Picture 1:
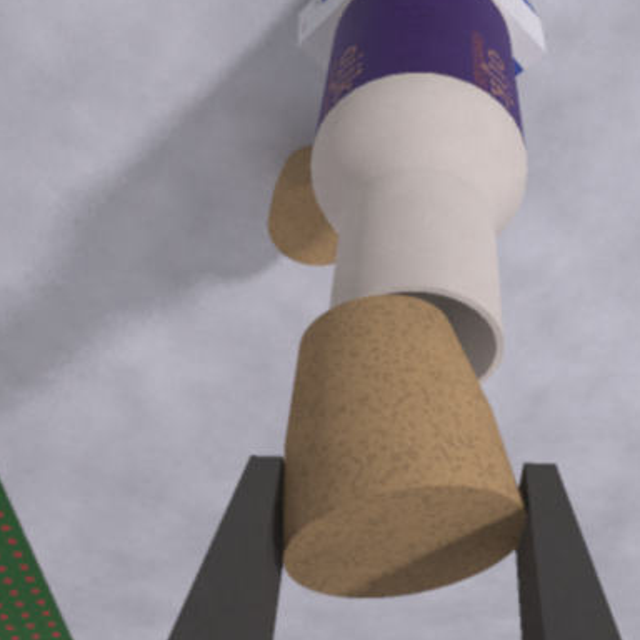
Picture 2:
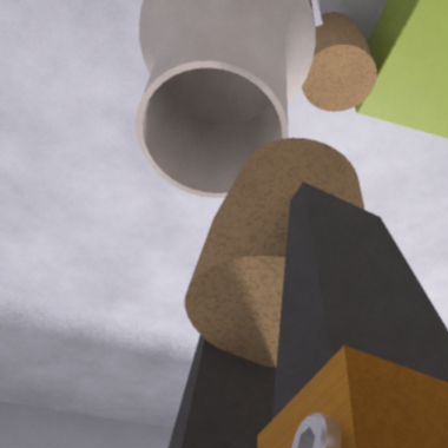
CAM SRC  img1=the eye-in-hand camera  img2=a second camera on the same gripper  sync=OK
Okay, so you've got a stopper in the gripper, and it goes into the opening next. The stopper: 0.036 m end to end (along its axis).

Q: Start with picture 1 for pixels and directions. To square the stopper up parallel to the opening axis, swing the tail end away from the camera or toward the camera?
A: toward
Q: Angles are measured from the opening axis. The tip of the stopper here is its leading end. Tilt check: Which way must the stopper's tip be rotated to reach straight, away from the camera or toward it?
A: The tip must be rotated 3° away from the camera.
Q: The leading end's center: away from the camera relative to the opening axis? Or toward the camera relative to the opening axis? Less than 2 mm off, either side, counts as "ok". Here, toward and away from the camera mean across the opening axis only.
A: toward
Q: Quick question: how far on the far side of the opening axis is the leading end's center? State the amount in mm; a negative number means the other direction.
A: -19
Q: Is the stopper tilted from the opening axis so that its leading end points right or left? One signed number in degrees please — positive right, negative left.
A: -10
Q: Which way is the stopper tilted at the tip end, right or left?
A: Left
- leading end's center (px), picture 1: (376, 346)
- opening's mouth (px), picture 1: (414, 349)
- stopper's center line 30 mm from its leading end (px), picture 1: (401, 507)
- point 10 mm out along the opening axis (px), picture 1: (413, 388)
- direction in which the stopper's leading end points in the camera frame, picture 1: [-0.17, -0.73, 0.67]
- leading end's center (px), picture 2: (299, 186)
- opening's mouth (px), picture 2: (212, 135)
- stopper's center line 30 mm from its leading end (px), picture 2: (282, 293)
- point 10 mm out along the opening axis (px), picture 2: (209, 158)
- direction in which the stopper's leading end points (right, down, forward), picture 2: [0.13, -0.77, 0.63]
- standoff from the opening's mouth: 16 mm
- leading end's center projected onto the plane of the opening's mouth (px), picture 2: (297, 147)
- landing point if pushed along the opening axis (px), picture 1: (381, 279)
